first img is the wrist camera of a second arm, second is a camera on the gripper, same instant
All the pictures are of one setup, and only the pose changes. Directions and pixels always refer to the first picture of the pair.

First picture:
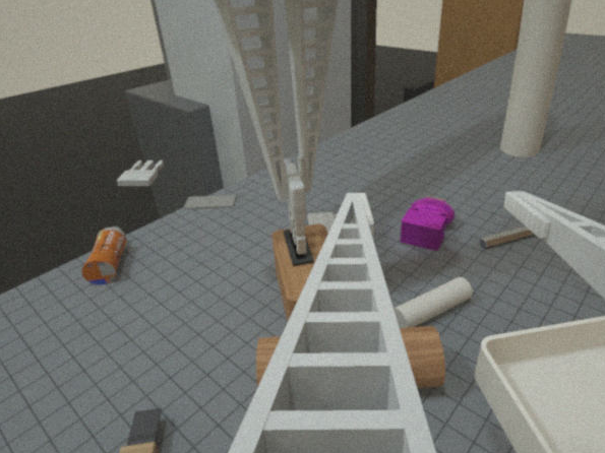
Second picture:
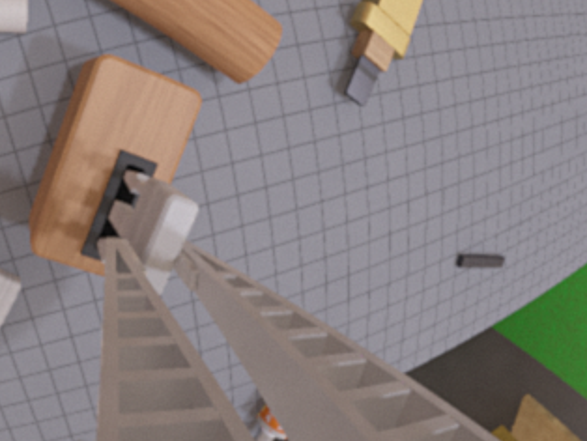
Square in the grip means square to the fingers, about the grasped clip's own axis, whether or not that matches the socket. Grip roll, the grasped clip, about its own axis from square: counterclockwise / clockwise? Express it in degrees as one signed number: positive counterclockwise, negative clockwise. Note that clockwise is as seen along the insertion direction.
-19
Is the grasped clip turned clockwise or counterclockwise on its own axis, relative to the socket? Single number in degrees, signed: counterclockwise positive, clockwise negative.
0
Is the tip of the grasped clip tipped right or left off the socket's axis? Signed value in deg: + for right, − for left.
0
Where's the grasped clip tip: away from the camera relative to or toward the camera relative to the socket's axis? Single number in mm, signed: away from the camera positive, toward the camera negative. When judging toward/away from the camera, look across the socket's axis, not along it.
0
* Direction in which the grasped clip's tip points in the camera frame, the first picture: [0.03, 0.86, 0.51]

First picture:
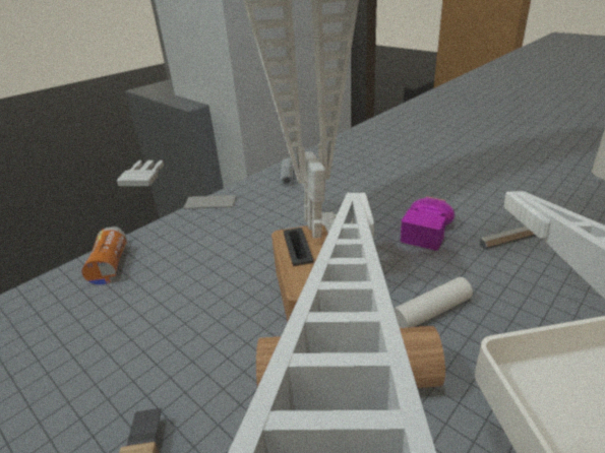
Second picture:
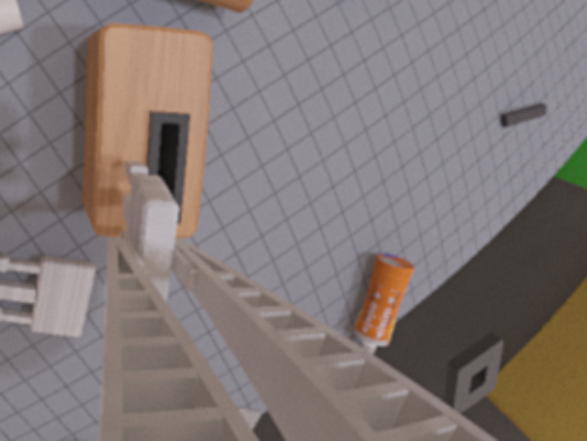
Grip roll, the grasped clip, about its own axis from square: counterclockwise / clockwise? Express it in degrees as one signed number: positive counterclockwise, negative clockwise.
0
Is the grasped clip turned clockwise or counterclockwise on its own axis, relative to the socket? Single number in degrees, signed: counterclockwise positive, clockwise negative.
1
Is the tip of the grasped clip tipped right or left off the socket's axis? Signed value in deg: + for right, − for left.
-3
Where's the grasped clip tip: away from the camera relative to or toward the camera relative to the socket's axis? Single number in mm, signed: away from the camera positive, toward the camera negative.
13
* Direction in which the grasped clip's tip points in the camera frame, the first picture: [-0.02, 0.90, 0.43]

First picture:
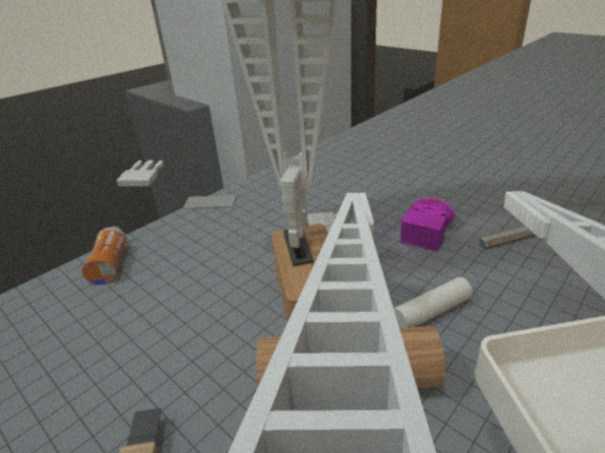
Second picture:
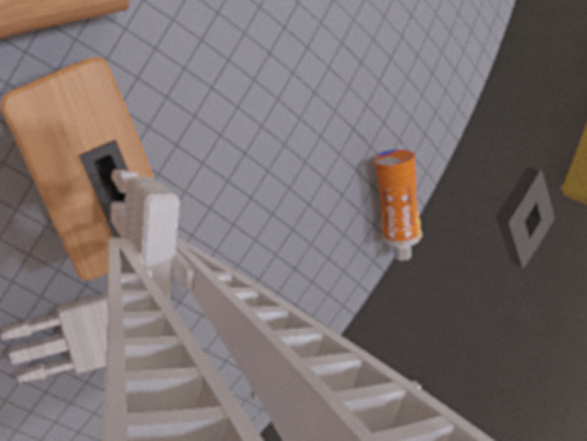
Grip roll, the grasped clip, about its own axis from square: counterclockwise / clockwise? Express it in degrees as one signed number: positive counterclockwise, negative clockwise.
0
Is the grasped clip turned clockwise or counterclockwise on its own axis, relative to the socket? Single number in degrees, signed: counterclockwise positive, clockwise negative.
-24
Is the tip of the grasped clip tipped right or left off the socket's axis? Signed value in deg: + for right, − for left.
0
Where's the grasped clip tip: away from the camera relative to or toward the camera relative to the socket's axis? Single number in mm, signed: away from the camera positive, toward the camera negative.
2
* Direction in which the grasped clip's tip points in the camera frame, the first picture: [0.03, 0.86, 0.51]

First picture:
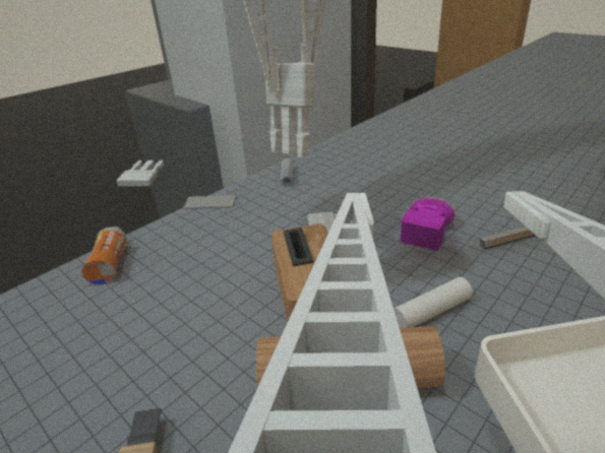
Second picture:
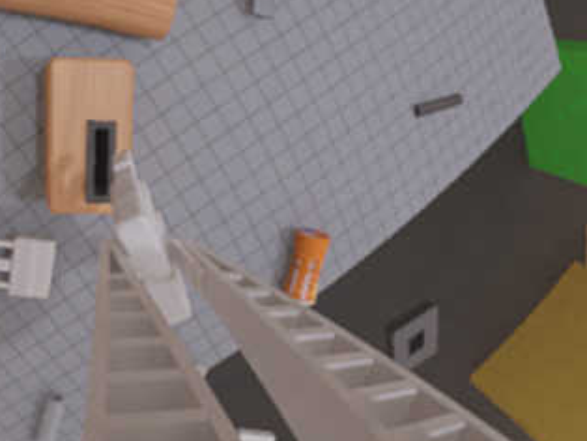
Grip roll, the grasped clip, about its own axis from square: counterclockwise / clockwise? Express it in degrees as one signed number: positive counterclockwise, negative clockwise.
30
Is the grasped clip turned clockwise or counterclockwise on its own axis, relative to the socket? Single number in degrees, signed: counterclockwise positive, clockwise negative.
29
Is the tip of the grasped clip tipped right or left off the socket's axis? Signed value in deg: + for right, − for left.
-4
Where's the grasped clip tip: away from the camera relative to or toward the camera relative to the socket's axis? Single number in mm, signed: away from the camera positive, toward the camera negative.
-4
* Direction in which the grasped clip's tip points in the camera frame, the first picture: [-0.02, 0.96, 0.27]

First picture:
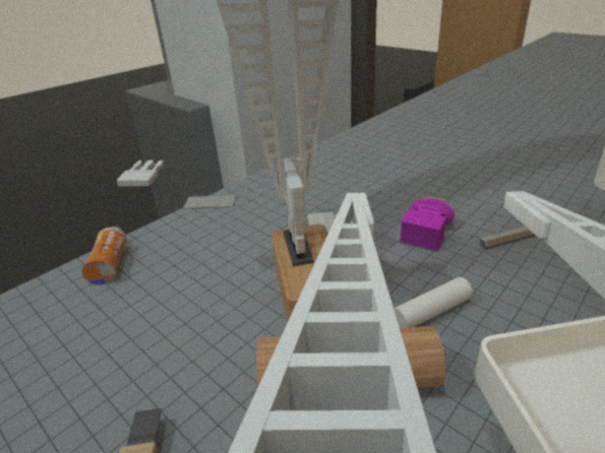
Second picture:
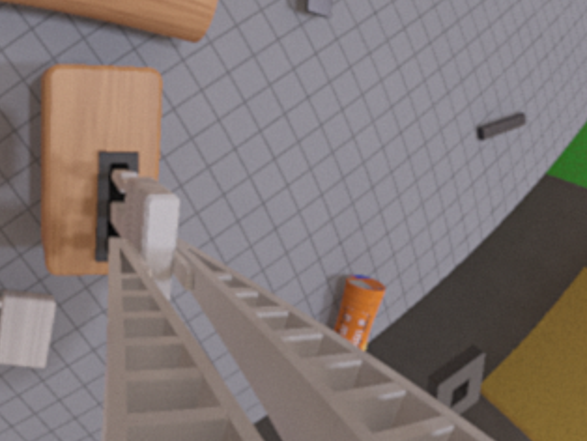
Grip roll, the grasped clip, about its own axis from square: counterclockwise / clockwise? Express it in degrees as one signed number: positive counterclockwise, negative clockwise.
0
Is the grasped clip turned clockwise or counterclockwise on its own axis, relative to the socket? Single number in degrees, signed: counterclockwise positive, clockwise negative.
0
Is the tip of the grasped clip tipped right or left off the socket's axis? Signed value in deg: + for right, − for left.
0
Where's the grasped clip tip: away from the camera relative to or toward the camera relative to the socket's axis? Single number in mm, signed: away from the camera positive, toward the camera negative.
0
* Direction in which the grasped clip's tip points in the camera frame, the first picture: [0.03, 0.86, 0.51]

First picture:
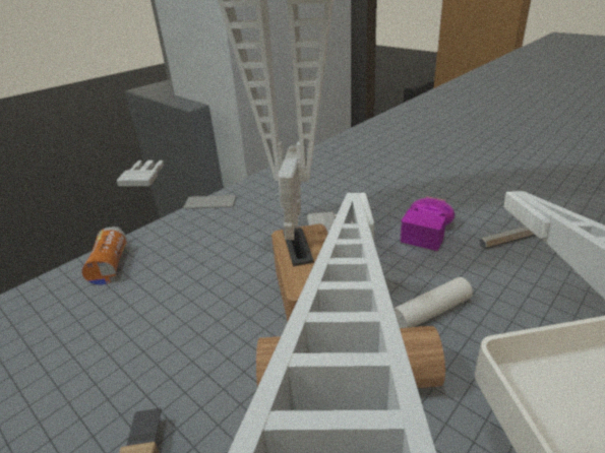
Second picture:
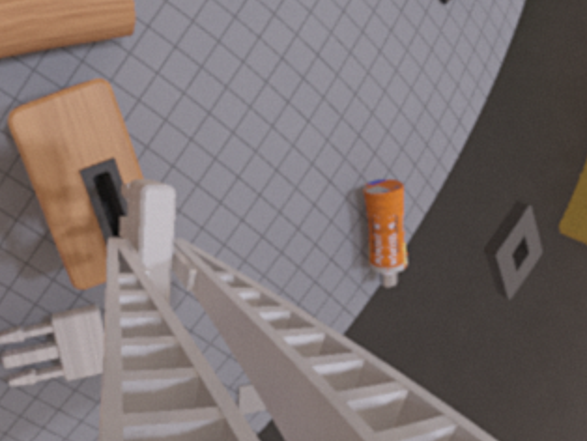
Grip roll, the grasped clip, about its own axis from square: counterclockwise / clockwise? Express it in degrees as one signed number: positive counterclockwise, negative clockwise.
0
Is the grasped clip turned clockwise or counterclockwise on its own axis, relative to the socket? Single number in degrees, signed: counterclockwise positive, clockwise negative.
-21
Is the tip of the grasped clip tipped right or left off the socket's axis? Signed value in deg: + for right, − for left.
-2
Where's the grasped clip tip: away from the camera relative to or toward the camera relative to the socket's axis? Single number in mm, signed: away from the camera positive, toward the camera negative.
1
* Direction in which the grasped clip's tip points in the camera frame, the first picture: [-0.02, 0.79, 0.61]
